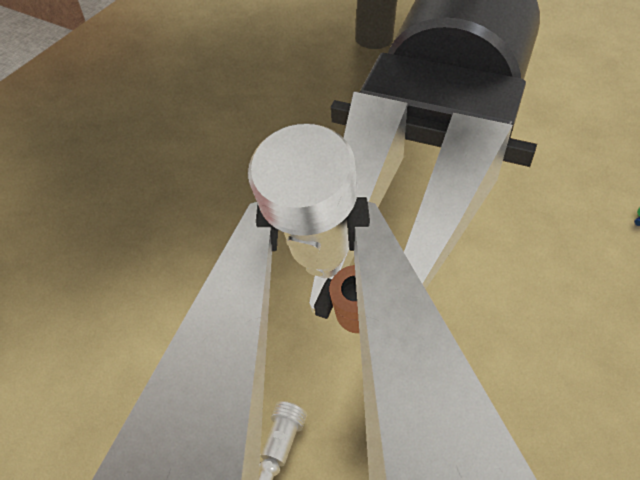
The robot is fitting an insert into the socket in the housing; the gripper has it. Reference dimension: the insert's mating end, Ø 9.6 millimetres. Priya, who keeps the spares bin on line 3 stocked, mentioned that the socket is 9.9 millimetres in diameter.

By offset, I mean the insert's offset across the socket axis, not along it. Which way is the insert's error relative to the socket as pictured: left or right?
Left

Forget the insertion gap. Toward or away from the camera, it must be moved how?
Toward the camera
